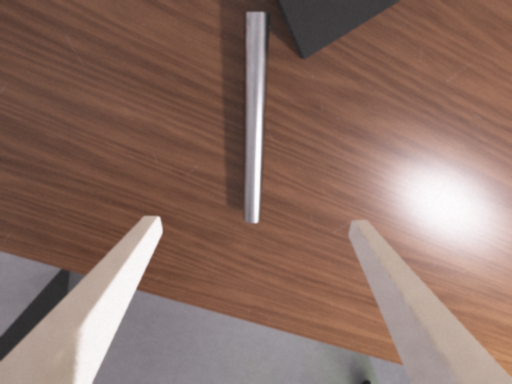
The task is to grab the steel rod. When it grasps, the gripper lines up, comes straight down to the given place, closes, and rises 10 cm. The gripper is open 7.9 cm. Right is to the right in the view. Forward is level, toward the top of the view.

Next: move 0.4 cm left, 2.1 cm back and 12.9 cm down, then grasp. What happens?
It's held firmly, and lifts cleanly.
